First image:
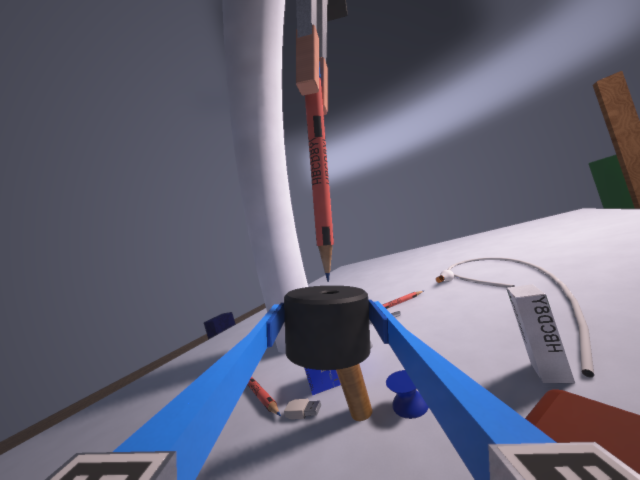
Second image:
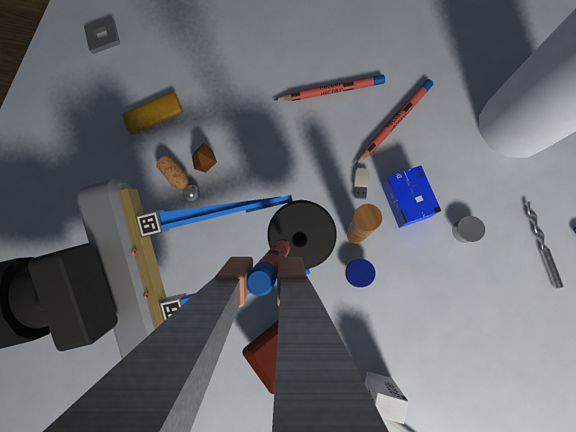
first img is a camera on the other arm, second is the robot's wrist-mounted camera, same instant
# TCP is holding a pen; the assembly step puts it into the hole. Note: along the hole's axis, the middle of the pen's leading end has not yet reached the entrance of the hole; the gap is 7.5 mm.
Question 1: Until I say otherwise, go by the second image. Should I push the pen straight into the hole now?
No. Swing the pen's rear end 2 deg right, pivoting on its leading end. Shift the pen 10.0 mm right and 1.8 mm toward the top of the picture. Then slide it straight in.
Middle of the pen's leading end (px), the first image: (328, 281)
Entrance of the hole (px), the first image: (329, 292)
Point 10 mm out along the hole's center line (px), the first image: (328, 275)
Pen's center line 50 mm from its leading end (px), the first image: (321, 192)
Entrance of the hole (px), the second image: (299, 239)
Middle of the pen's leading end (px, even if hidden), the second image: (285, 242)
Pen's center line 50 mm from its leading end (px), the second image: (279, 252)
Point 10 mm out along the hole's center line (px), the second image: (299, 240)
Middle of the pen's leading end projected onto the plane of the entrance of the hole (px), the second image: (285, 241)
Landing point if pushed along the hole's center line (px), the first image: (328, 295)
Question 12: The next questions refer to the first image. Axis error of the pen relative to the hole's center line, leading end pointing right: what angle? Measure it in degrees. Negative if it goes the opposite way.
2
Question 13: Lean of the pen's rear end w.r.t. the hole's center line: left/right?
Left
